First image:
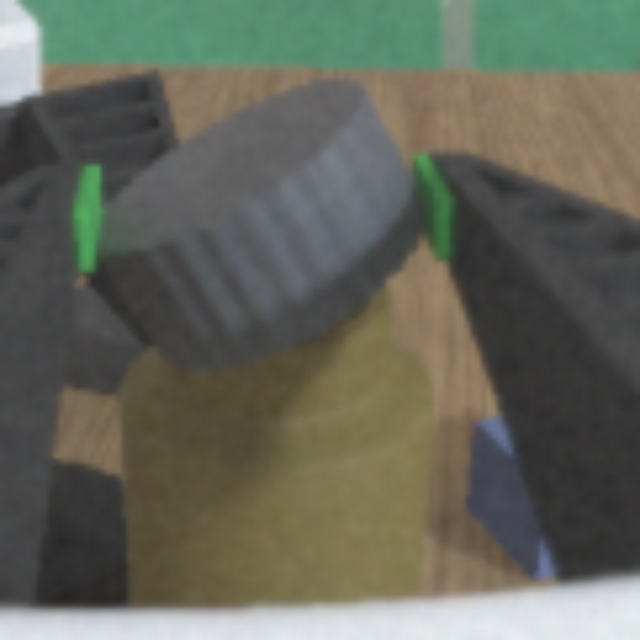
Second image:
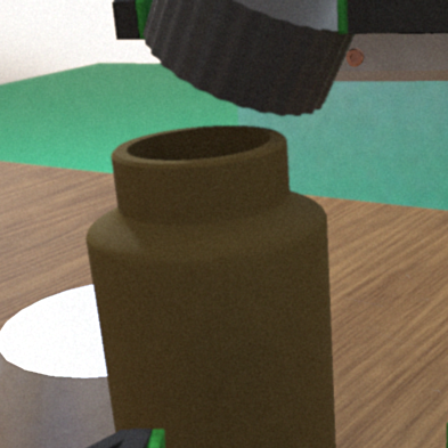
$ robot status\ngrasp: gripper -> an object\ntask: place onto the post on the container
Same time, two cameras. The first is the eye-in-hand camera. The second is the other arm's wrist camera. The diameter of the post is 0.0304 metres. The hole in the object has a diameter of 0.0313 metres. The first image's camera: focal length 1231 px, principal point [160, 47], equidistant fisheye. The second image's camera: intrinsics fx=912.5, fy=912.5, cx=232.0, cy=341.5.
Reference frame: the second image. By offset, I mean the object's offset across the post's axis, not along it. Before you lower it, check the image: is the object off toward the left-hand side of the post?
No
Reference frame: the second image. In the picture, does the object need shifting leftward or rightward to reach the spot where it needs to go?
It needs shifting leftward.
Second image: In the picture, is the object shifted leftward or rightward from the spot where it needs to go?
It's shifted rightward.
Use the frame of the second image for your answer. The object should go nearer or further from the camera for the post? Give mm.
Nearer, 15.2 mm.
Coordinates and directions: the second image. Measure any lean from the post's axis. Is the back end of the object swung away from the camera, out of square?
No
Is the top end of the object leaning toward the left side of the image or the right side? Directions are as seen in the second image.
Right side
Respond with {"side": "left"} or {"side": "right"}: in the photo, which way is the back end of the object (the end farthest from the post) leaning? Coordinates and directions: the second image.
{"side": "right"}
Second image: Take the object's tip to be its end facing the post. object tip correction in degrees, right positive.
23.4
